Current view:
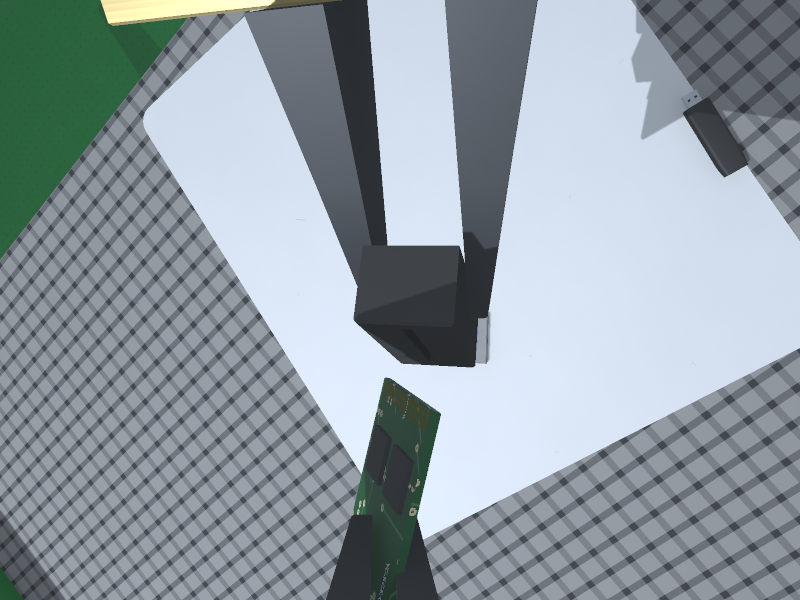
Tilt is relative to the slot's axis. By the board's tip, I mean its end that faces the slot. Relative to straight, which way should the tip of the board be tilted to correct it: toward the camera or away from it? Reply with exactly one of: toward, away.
away

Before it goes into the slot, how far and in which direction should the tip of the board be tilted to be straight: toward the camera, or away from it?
16° away from the camera

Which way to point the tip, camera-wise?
Away from the camera.

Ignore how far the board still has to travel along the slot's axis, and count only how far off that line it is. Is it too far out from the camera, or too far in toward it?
Too far in toward the camera, 7.7 mm.

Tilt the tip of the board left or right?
Left

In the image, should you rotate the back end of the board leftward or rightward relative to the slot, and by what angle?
Rightward, 8°

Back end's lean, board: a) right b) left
b

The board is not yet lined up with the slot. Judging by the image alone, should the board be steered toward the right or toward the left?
Toward the right

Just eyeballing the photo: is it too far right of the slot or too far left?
It's too far left.
